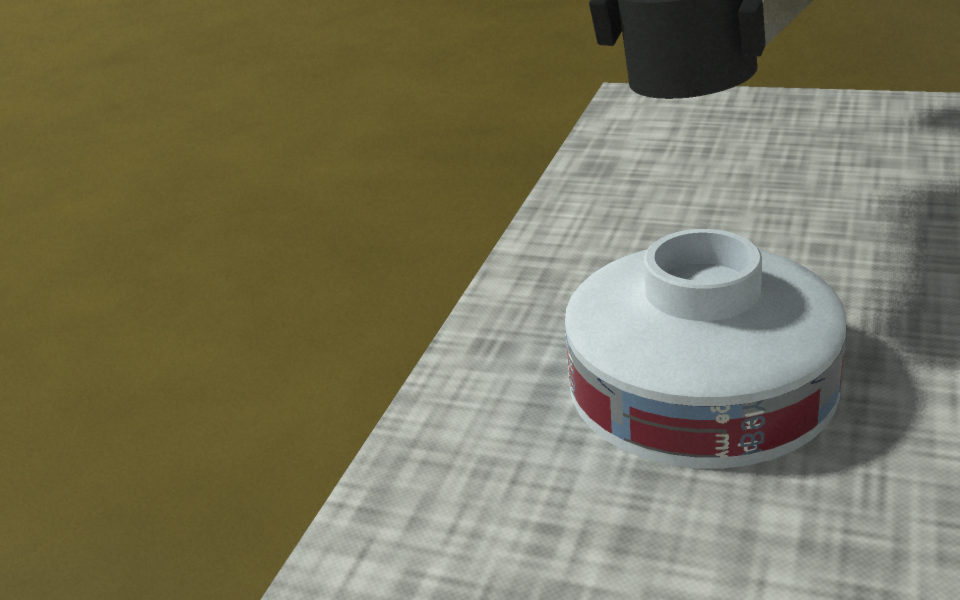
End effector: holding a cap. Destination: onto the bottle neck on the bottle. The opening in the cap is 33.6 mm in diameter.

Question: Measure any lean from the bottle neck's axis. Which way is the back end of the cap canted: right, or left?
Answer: It's canted left.
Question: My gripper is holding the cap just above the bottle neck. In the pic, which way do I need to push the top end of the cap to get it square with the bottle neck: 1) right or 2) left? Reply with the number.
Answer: 1
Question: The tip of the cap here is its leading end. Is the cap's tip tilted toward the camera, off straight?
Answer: Yes.
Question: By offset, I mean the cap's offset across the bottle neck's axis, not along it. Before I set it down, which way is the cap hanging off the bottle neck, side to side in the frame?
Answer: Left
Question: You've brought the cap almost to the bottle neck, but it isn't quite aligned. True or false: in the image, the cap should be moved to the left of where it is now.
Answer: False
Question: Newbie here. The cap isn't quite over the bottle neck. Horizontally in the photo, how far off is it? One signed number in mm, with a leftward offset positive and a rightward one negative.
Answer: +3 mm
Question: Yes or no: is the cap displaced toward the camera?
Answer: No
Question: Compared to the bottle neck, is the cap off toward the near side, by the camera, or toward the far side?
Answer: Toward the far side, 32 mm.
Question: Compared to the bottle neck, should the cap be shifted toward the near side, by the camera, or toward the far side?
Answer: Toward the near side, 32 mm.
